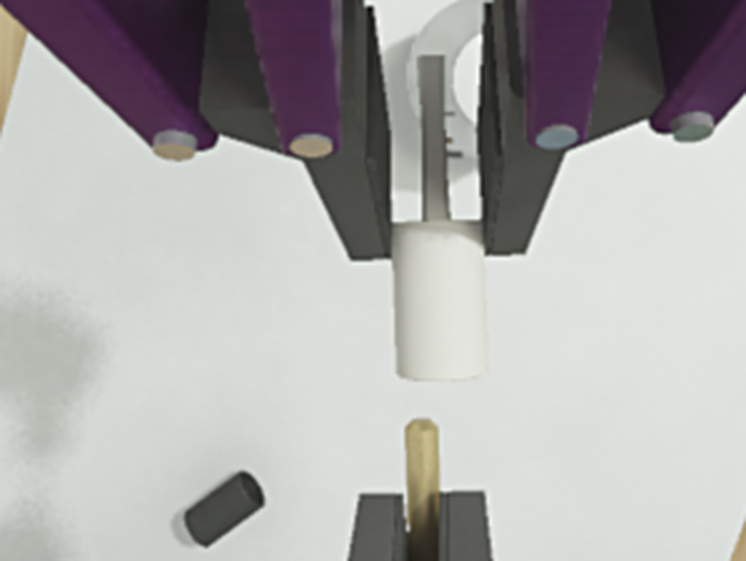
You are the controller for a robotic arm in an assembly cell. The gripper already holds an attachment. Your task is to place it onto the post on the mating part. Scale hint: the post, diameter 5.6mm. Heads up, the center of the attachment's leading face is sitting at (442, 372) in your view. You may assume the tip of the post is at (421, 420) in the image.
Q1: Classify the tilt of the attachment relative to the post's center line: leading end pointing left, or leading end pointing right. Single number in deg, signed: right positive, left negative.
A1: 0

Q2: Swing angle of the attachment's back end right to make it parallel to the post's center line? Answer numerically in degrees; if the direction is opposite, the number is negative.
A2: 0

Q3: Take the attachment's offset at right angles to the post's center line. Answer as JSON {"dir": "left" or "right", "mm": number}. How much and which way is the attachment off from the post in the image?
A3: {"dir": "right", "mm": 4}

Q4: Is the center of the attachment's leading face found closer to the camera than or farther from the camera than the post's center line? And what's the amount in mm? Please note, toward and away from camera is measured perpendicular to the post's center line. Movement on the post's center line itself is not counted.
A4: 2 mm closer
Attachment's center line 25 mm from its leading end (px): (436, 216)
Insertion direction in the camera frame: [0.04, 1.00, -0.05]
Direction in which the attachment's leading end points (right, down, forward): [0.04, 1.00, -0.05]
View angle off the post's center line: 77°
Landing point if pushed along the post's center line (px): (443, 422)
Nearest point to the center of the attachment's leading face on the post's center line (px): (419, 371)
